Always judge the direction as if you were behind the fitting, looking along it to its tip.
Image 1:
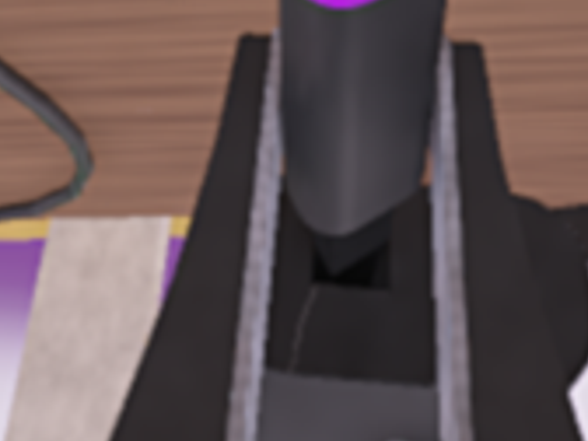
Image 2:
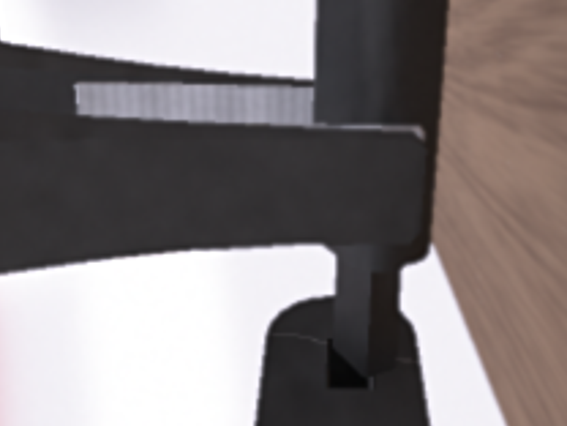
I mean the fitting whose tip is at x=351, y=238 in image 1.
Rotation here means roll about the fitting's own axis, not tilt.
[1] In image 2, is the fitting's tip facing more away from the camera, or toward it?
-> Away

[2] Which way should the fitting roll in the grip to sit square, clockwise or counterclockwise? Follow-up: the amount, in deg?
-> 32° clockwise

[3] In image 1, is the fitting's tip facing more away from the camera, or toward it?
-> Away

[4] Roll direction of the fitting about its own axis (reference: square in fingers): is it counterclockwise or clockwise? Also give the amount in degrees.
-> 32° counterclockwise
